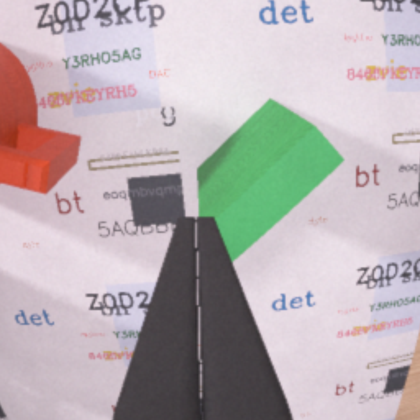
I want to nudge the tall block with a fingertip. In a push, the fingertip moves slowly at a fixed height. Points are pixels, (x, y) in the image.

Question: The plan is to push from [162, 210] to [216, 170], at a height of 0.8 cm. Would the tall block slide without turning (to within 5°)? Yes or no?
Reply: Yes
